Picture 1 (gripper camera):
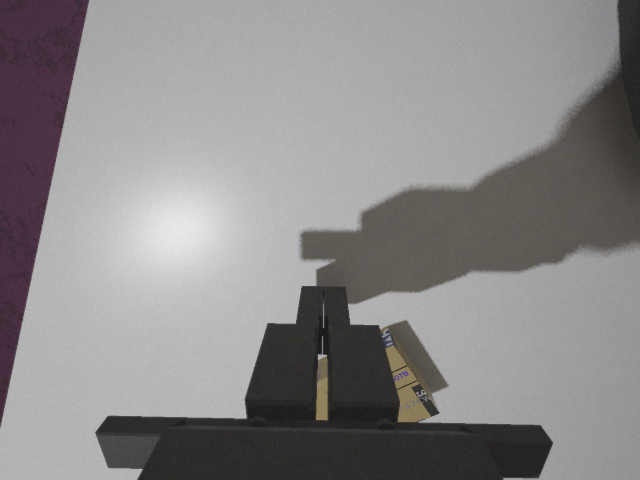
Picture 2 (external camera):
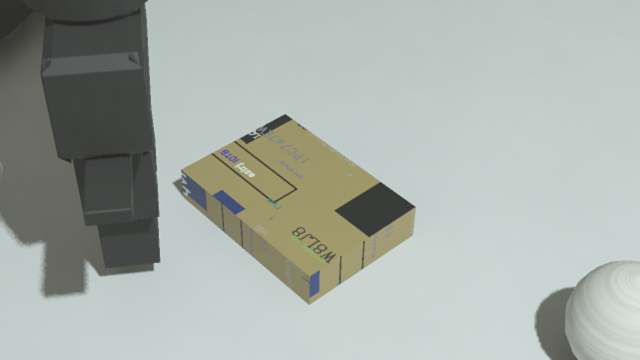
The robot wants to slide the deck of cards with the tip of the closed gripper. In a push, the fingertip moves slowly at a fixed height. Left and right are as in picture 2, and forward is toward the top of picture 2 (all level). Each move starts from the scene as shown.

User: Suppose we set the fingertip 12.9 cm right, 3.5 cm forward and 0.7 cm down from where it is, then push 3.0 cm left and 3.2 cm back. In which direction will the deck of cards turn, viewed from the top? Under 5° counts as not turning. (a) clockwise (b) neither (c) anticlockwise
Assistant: a

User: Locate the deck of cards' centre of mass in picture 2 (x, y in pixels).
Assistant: [296, 202]

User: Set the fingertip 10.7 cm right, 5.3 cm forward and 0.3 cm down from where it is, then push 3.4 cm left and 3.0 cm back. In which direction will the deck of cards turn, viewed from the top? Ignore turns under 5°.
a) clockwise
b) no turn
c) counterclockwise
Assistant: a

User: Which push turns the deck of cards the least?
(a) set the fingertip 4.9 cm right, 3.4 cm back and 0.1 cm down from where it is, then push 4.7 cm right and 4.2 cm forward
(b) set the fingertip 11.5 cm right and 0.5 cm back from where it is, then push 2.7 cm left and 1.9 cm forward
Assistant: (b)

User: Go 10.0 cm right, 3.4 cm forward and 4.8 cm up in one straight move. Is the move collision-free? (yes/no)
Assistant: yes

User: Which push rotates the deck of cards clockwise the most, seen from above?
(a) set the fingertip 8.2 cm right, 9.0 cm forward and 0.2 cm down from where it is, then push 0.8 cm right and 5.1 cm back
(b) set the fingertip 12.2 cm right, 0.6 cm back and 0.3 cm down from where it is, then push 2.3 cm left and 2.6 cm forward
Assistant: (a)

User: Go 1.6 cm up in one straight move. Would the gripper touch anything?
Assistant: No
